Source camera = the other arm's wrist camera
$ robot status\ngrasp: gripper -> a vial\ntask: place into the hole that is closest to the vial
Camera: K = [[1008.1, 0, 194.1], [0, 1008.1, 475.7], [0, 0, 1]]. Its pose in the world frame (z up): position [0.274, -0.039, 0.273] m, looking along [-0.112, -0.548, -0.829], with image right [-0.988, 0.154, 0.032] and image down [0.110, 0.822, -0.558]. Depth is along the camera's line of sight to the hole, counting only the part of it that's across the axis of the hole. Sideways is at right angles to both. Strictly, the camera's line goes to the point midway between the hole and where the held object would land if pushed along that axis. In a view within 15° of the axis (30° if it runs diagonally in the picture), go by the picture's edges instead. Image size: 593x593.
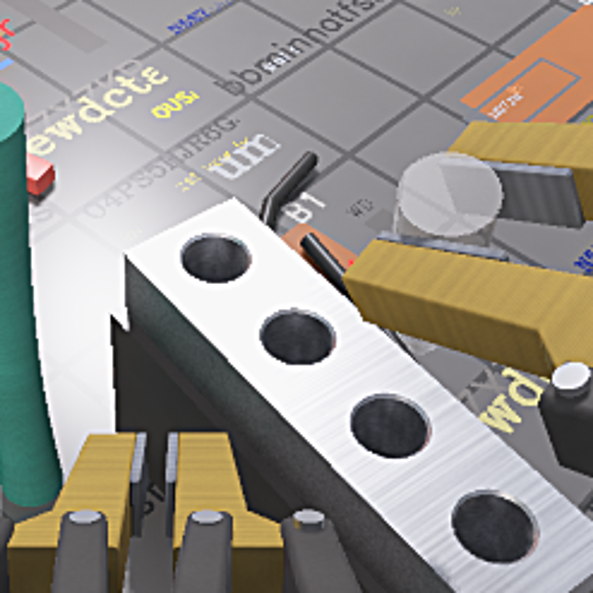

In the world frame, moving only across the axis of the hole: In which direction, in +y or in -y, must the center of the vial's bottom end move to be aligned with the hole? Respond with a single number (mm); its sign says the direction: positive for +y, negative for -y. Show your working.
Move right ≈ -0.8 mm, along [-0.87, 0.49, 0.00]
Move away from the camera ≈ 2.6 mm, along [-0.49, -0.87, 0.00]
y: -0.8 × 0.49 + 2.6 × -0.87 = -2.7 mm
Answer: -2.7
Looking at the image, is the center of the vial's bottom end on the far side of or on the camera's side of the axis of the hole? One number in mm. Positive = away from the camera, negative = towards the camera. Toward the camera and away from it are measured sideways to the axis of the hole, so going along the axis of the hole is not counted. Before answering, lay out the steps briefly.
Tip at [419, 345], hole at [390, 425]
Gap along the axis ≈ 31.2 mm
Pushed straight in, it lands at [390, 434]
Its miss has a component of 8.9 px towards the camera
Scale that way ≈ 3.36 px/mm
Offset = 8.9 / 3.36 = 2.6 mm
Answer: -2.6
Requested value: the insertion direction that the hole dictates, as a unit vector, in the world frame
[0.00, 0.00, -1.00]
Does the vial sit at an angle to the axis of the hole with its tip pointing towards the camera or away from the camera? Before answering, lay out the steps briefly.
If it were straight, the vial would be seen about 43° from end-on
It's seen about 31° from end-on
Its tail end leans 43 - 31 = 12° towards the camera, so its tip points away from the camera
Answer: Away
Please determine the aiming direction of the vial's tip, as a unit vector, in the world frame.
[-0.16, -0.17, -0.97]
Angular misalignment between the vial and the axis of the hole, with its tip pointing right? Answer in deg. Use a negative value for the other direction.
+4
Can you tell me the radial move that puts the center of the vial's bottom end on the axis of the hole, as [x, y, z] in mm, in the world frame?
[-0.6, -2.7, 0.0]
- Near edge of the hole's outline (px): [381, 454]
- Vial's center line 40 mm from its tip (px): [442, 227]
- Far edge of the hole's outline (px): [399, 397]
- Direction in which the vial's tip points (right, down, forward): [0.11, 0.39, 0.92]
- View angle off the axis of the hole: 39°
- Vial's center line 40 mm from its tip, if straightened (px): [469, 193]
